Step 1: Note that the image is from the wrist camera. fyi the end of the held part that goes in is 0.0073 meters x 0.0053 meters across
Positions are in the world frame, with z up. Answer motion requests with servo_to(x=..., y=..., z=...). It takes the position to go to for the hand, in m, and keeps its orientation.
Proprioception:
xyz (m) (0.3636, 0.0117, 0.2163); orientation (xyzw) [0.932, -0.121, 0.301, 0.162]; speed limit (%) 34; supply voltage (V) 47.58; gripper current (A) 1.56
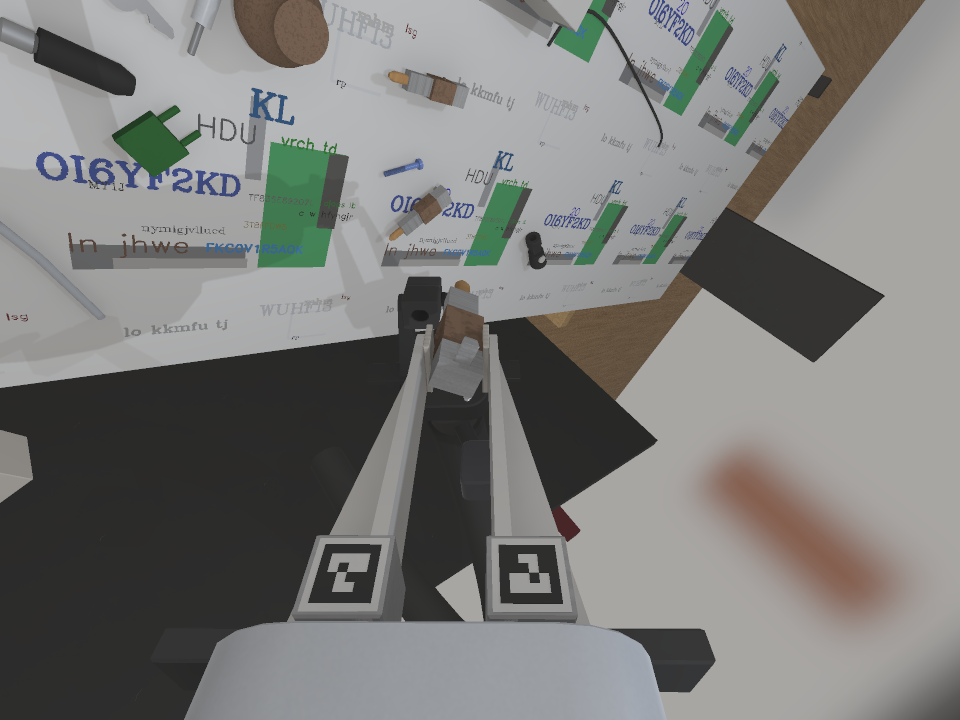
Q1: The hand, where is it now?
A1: (0.3636, 0.0117, 0.2163)
